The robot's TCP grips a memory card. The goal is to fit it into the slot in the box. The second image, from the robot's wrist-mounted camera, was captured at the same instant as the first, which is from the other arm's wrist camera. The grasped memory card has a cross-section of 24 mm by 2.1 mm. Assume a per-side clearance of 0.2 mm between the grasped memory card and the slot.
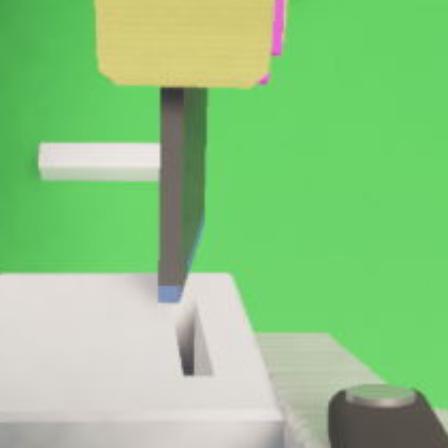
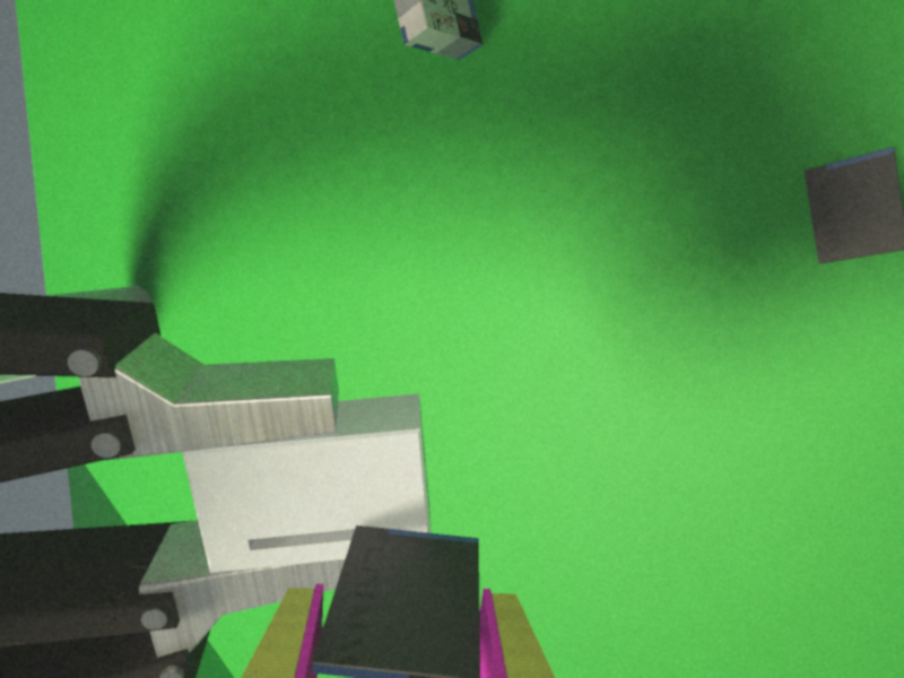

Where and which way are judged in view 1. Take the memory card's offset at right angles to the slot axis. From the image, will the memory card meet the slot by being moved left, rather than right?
No
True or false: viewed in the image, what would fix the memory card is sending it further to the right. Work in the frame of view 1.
True
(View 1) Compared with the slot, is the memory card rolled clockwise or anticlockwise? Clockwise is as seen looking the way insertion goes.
Clockwise
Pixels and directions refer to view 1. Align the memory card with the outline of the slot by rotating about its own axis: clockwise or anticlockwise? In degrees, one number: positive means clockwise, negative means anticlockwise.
-9
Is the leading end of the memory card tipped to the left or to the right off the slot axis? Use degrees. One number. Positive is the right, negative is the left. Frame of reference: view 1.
0
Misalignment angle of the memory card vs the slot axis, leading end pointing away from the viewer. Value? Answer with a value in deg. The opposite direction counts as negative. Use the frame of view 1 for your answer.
6
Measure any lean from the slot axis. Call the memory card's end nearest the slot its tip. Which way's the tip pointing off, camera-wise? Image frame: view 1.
Away from the camera.
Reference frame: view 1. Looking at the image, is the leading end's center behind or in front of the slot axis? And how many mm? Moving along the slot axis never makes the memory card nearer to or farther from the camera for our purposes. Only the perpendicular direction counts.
21 mm behind
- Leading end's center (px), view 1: [182, 262]
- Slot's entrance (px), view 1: [189, 334]
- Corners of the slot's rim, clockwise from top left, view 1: [169, 298], [195, 298], [214, 376], [183, 376]
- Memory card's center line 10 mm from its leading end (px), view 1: [184, 167]
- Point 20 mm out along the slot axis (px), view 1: [193, 106]
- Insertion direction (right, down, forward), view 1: [0.01, 0.93, 0.35]
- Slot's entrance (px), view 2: [311, 538]
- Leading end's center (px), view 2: [417, 535]
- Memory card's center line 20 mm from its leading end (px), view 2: [405, 613]
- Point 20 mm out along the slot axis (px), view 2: [291, 615]
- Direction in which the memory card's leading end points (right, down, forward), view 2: [0.04, -0.30, 0.95]
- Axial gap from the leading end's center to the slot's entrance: 2 mm
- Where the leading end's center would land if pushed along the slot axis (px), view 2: [416, 530]
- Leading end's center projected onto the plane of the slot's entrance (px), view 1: [182, 277]
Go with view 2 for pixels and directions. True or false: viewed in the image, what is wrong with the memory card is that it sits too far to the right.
True
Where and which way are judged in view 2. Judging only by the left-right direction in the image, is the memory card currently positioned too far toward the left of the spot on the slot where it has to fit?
No
